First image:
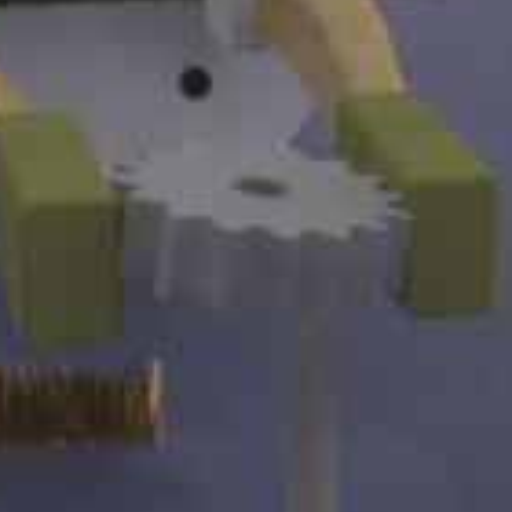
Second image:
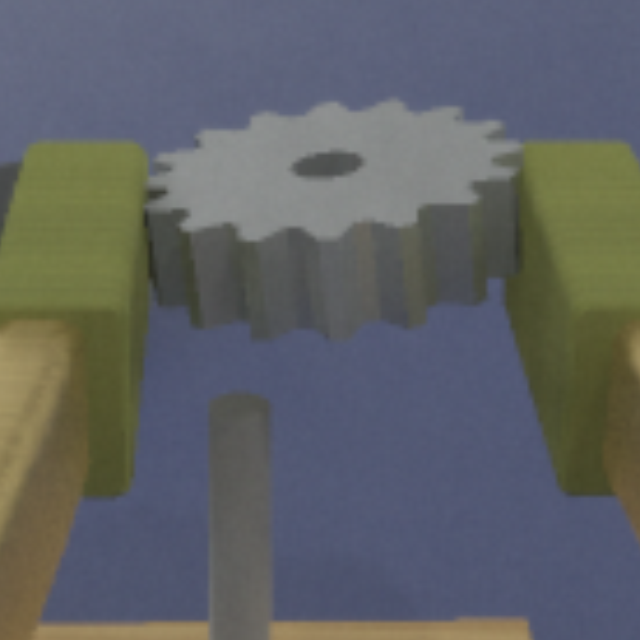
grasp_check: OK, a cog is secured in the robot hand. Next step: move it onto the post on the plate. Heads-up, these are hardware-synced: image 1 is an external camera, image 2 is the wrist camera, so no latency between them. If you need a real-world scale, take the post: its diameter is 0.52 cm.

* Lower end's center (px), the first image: [251, 264]
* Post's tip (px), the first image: [313, 335]
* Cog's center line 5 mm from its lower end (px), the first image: [257, 217]
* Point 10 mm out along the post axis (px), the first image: [314, 245]
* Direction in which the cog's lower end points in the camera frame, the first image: [-0.12, 0.98, 0.16]
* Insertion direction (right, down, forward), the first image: [-0.01, 0.99, 0.17]
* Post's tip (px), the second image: [239, 407]
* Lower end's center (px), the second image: [337, 259]
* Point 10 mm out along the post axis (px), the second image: [239, 294]
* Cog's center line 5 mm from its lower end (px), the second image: [331, 202]
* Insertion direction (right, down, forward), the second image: [0.00, 0.91, 0.42]
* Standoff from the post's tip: 10.5 mm
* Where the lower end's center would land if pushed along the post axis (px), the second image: [335, 374]
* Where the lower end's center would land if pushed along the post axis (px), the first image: [251, 361]
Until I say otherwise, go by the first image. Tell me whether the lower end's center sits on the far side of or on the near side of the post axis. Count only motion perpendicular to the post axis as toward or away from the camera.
Near side
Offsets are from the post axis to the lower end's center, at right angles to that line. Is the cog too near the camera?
Yes
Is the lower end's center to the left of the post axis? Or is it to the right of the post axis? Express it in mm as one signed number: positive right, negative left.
-6.5
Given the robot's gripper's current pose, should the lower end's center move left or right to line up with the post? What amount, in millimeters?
Right, 6.5 mm
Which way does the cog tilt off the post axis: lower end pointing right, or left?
Left
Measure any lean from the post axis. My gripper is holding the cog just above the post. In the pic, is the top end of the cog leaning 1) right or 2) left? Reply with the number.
1
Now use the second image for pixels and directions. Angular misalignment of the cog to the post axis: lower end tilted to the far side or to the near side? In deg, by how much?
0°
